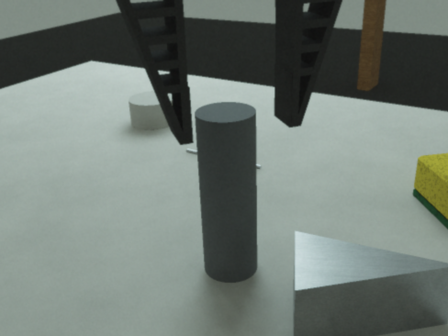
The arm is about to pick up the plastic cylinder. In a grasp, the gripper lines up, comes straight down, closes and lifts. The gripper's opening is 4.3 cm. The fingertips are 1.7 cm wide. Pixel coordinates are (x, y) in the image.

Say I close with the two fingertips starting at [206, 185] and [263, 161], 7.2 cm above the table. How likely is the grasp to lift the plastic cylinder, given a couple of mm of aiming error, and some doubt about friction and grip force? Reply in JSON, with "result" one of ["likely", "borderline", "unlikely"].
{"result": "borderline"}
